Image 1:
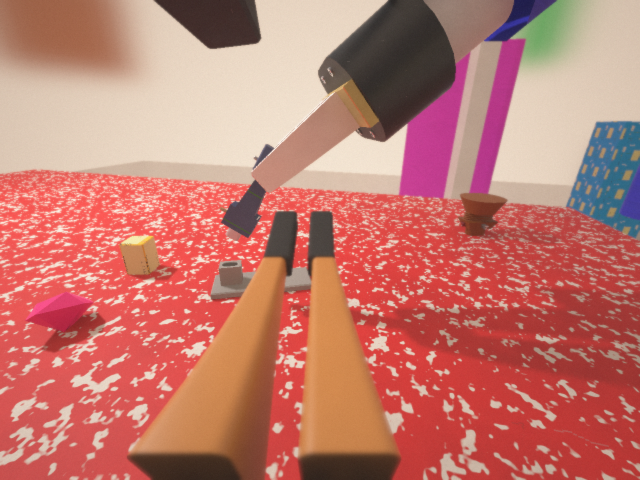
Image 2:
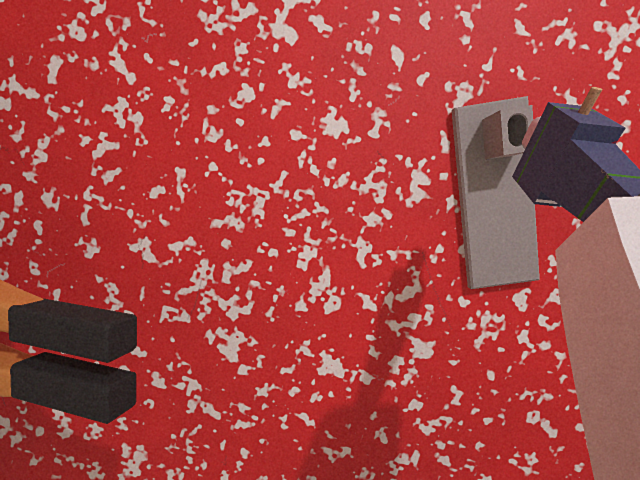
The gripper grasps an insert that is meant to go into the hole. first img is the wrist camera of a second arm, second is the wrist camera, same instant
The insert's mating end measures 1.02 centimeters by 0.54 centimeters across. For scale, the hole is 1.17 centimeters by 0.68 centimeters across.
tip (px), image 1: (231,237)
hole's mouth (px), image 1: (230,264)
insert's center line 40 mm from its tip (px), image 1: (256,191)
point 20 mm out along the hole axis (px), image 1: (227,241)
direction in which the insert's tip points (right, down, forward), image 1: [-0.53, 0.79, 0.31]
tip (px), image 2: (534,132)
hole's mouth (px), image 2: (517,130)
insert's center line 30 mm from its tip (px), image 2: (589,180)
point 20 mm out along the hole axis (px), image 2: (551,117)
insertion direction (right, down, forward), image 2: [0.03, -0.14, 0.99]
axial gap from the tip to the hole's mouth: 26.7 mm
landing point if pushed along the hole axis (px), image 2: (493,146)
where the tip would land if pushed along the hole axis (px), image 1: (235,269)
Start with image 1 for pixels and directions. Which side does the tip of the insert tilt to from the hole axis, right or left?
left
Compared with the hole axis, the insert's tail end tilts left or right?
right
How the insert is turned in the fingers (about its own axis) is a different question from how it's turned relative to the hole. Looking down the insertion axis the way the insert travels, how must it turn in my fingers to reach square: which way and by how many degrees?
Counterclockwise, 8 degrees
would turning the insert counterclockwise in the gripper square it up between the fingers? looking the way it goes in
yes
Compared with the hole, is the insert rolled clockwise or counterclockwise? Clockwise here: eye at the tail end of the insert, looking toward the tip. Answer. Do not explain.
clockwise
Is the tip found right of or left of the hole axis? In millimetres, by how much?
right, 3.4 mm
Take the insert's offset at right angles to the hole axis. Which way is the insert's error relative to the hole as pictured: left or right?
Right
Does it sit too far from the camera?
No.
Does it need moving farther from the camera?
Yes.
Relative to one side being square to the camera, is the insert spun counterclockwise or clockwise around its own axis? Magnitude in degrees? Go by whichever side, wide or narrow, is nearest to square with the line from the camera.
Hard to tell from this view: probably between 25 degrees clockwise and 7 degrees counterclockwise. I'd look again from closer, or from another side.
